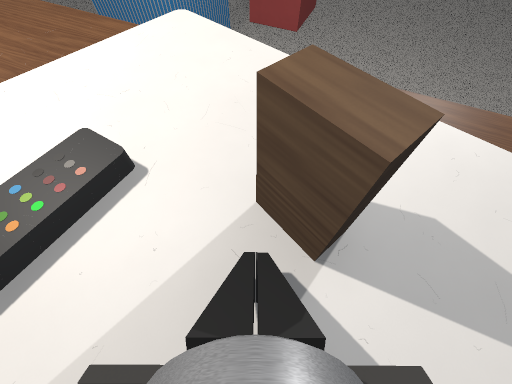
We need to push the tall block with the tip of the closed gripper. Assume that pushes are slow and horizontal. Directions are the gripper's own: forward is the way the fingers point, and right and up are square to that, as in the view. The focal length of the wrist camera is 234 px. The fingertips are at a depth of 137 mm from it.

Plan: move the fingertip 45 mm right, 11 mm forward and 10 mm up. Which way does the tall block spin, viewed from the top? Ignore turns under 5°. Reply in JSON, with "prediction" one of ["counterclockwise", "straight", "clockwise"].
{"prediction": "counterclockwise"}

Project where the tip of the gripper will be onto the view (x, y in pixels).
(329, 239)

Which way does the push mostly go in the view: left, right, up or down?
right

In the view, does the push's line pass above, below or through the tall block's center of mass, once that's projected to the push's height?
Below it

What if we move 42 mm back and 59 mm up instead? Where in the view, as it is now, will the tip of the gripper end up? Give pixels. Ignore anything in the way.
(256, 189)
